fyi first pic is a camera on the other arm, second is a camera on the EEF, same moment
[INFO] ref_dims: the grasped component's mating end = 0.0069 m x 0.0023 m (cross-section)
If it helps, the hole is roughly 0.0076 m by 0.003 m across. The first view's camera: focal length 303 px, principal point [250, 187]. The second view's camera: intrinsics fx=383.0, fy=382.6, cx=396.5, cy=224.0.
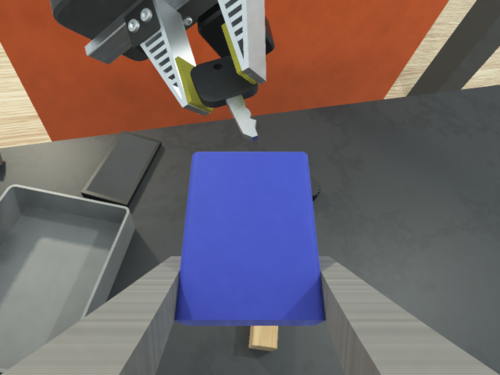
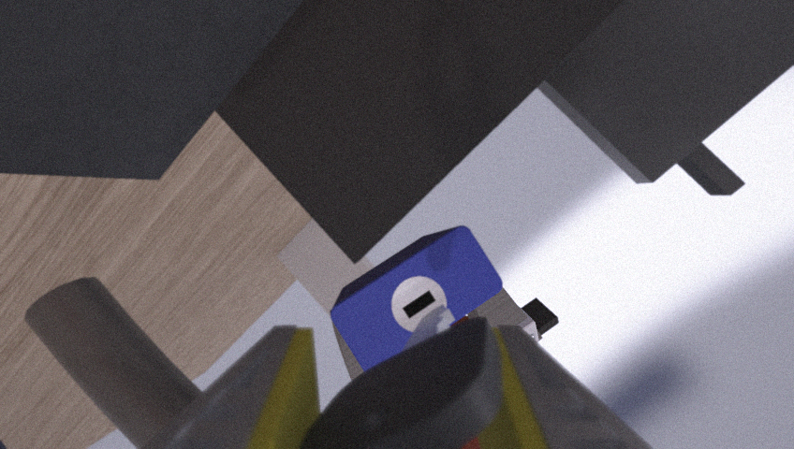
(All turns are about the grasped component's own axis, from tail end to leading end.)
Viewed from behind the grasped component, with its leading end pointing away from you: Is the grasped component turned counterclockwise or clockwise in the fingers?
counterclockwise
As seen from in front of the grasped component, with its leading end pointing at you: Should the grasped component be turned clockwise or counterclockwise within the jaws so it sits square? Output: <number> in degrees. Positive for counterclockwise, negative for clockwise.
31
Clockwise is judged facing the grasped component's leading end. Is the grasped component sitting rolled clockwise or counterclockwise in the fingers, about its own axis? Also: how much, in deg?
clockwise, 31 degrees
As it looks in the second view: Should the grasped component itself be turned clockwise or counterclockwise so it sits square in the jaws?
clockwise
